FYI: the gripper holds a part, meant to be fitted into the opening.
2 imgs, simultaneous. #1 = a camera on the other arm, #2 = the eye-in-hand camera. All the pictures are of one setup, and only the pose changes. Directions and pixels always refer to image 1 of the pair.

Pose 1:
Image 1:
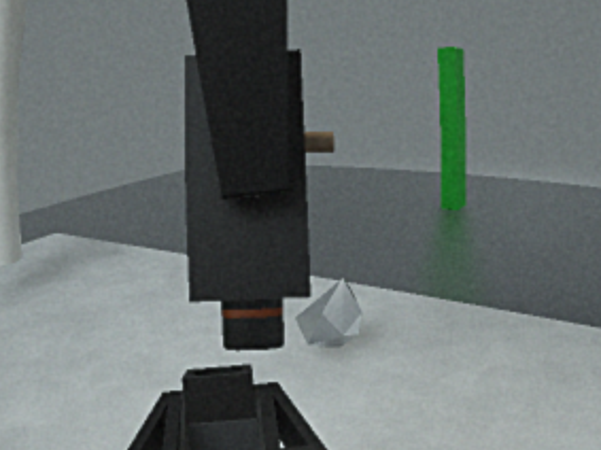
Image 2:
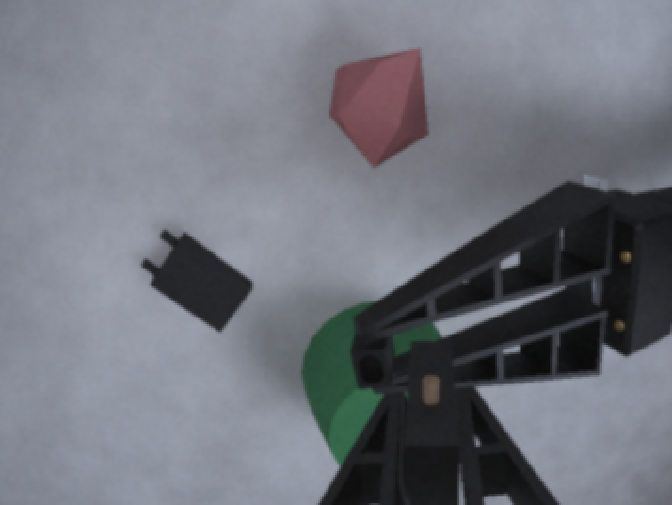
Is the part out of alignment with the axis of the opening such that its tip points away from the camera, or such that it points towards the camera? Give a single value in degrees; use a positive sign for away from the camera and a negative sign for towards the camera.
-0.1

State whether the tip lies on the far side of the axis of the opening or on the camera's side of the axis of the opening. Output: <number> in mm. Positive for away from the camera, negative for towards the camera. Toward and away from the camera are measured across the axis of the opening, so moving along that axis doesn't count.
-22.2

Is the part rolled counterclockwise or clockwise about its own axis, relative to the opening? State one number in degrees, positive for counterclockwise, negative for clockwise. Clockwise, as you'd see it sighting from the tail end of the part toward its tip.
-4.6

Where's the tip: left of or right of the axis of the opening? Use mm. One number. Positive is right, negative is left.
+7.9

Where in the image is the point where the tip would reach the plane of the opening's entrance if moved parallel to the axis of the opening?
[257, 388]

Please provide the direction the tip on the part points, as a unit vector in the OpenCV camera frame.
[0.04, 1.00, 0.04]

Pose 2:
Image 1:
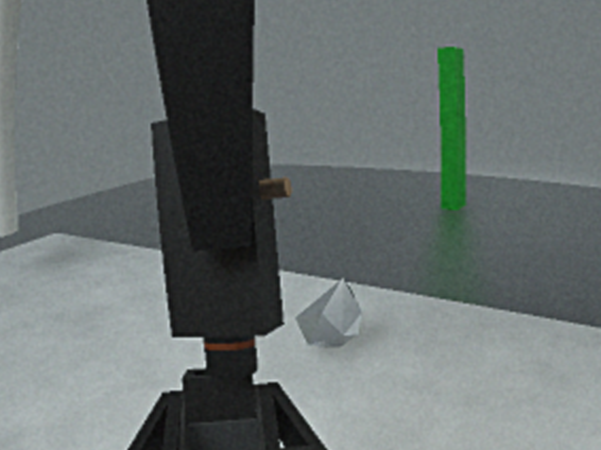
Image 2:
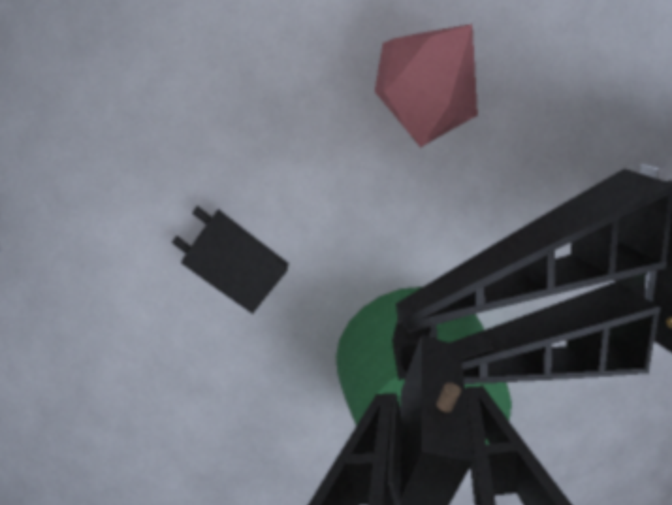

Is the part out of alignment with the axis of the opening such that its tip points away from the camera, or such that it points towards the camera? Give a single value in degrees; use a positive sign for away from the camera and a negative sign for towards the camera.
+4.5

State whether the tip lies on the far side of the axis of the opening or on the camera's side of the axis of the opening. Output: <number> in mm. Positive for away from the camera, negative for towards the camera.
-5.7

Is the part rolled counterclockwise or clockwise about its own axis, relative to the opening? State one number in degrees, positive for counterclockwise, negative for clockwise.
-23.9

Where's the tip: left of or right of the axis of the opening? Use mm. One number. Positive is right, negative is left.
+3.3

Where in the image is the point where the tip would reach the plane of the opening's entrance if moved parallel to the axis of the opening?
[232, 374]

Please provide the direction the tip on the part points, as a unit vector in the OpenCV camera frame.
[0.09, 0.99, 0.13]

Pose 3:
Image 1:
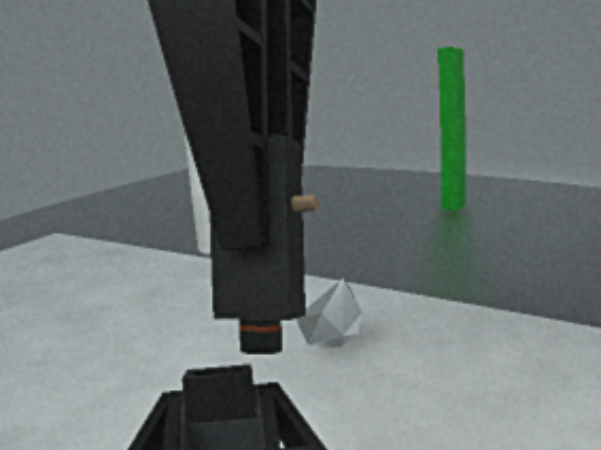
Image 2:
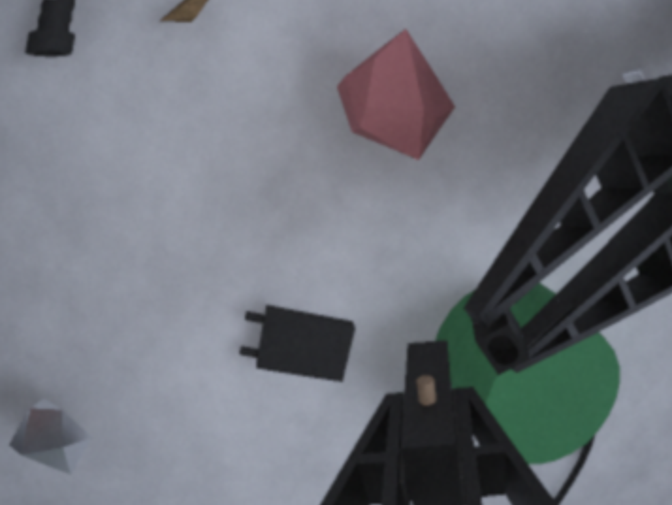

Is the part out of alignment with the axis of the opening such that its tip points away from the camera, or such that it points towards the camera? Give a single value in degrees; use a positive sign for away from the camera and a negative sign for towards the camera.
+1.6

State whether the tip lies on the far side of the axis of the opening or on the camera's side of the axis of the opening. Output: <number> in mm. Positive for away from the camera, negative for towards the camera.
+20.8

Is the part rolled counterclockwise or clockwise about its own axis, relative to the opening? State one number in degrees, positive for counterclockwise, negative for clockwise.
-26.7

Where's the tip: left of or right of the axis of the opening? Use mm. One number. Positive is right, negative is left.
+11.1

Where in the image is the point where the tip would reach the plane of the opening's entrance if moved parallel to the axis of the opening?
[261, 353]

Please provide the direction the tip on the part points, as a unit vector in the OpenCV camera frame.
[0.03, 1.00, 0.07]
